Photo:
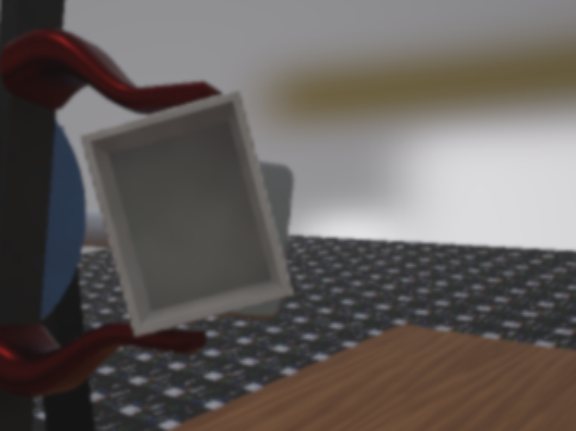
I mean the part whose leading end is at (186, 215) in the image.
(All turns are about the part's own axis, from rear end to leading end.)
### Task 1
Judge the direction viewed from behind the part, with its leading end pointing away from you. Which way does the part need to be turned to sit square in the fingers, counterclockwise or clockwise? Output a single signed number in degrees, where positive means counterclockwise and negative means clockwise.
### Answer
19
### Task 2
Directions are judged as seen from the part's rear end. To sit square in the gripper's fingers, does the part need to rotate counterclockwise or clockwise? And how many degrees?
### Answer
19° counterclockwise
